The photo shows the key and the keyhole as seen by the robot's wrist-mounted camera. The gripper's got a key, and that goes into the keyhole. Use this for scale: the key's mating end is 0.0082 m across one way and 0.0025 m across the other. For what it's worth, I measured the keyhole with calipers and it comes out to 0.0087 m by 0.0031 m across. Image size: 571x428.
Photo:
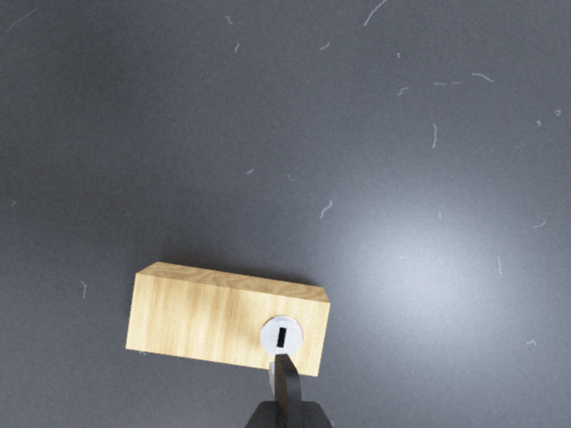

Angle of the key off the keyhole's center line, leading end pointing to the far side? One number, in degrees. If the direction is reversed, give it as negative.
14
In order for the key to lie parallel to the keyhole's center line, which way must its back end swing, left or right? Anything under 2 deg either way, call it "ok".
left
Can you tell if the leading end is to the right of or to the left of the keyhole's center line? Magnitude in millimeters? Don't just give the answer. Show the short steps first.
Leading end at (272,368), keyhole at (281,337)
Gap along the axis ≈ 9.7 mm
Pushed straight in, it lands at (272,354)
Its miss has a component of 8.2 px left
Scale that way ≈ 2.42 px/mm
Offset = 8.2 / 2.42 = 3.4 mm
=> 3.4 mm left
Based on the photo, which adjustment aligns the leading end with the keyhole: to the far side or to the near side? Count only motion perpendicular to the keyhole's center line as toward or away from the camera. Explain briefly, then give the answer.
Leading end at (272,368), keyhole at (281,337)
Gap along the axis ≈ 9.7 mm
Pushed straight in, it lands at (272,354)
Its miss has a component of 16.9 px to the far side
Scale that way ≈ 2.34 px/mm
Offset = 16.9 / 2.34 = 7.2 mm
=> near side
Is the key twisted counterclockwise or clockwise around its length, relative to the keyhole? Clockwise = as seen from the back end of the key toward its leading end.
counterclockwise
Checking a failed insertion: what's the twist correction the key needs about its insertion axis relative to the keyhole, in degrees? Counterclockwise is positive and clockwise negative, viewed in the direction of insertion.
-9°
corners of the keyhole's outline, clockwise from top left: (279,326), (287,327), (283,348), (276,347)
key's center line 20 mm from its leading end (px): (280,390)
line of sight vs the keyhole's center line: 27 deg
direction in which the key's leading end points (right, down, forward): [-0.19, 0.16, 0.97]
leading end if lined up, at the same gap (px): (281,350)
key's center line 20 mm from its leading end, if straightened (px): (270,406)
